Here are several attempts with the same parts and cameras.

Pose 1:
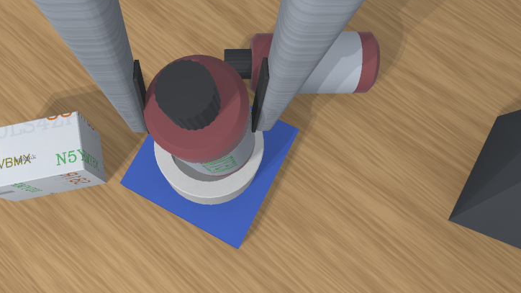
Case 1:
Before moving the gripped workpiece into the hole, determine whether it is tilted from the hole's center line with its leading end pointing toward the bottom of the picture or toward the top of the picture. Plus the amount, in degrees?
5.0° up
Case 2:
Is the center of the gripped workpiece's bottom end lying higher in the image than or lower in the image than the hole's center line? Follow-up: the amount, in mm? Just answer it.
1 mm lower
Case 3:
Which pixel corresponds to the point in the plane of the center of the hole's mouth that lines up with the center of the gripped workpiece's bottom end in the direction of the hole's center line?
(218, 144)

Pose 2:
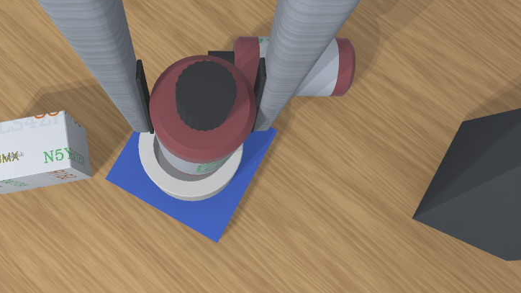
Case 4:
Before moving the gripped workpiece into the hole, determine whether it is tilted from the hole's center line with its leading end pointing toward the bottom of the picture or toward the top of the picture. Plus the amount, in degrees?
3.0° up
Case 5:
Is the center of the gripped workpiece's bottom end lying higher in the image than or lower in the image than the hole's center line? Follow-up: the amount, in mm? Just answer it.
1 mm lower
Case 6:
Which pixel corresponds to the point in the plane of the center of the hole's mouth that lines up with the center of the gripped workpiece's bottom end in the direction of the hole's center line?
(196, 147)

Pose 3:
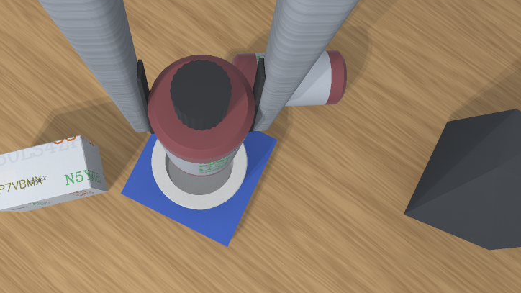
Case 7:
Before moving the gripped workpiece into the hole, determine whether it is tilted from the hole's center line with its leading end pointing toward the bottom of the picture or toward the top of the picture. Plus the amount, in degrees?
0.0°
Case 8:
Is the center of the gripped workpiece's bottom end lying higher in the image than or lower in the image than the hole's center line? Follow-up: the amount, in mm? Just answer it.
4 mm higher
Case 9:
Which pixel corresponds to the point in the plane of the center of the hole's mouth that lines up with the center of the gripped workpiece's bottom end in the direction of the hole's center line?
(201, 152)

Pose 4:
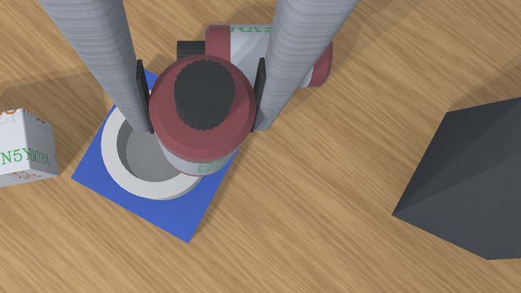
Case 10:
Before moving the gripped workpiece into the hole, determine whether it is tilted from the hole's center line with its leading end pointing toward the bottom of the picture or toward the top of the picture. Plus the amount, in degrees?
0.2° down
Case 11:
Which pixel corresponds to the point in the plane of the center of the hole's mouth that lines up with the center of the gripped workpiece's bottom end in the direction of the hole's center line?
(198, 142)

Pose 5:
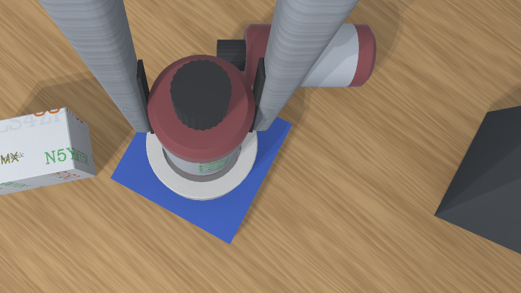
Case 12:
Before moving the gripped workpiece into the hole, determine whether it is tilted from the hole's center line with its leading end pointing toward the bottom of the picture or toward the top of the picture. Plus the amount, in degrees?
0.0°
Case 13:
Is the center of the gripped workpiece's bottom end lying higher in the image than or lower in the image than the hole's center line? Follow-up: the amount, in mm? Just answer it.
0 mm
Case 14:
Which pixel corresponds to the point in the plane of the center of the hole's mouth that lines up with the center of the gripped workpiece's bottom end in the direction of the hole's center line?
(201, 142)

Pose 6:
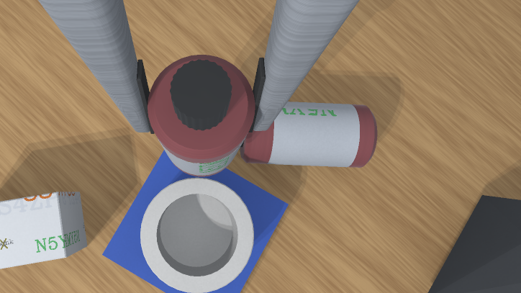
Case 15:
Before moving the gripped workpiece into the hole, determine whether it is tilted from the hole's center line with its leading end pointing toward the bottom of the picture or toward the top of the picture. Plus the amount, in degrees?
3.0° down
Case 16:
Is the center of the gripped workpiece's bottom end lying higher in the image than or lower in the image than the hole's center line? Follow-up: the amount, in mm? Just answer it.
34 mm higher
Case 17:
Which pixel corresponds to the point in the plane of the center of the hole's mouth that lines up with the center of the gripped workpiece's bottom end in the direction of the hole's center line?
(201, 142)

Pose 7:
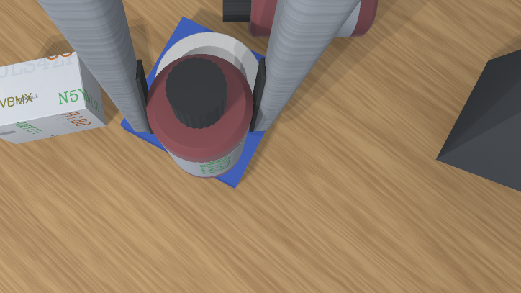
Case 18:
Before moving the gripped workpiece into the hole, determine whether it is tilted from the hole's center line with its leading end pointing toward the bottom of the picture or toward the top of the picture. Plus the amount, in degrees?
0.8° down
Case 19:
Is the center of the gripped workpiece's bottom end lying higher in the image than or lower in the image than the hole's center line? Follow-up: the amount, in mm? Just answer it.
25 mm lower
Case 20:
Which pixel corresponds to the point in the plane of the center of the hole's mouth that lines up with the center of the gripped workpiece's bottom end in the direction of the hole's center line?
(206, 144)

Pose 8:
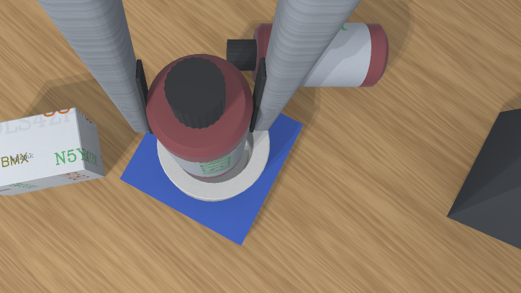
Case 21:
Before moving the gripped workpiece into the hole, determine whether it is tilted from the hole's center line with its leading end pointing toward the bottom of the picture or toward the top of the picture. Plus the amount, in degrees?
1.2° down
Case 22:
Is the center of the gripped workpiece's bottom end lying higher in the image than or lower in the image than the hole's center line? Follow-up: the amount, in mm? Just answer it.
0 mm
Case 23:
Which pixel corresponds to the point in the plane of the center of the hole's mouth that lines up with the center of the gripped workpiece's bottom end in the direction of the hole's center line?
(207, 143)
